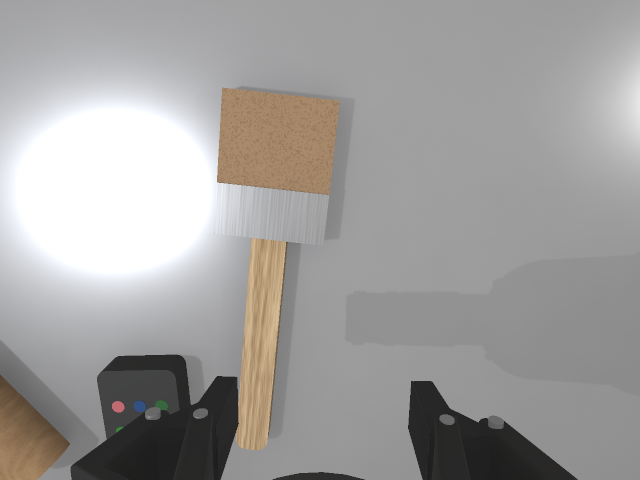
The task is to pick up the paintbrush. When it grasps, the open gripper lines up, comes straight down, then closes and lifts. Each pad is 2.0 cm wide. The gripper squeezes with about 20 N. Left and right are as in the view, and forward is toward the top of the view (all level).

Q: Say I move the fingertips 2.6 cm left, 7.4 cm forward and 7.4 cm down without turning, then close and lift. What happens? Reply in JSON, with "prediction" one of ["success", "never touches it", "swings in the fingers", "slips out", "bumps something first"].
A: {"prediction": "success"}
